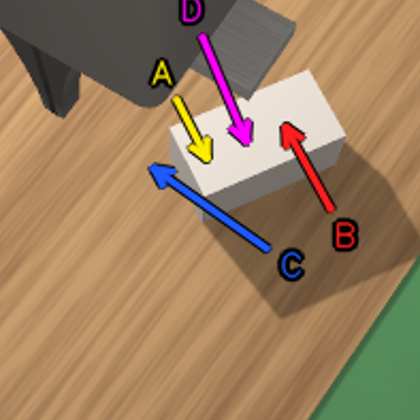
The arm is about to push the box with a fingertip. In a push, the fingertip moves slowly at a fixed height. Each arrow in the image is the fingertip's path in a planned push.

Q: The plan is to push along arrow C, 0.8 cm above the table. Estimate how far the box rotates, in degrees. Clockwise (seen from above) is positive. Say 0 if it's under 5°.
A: 34
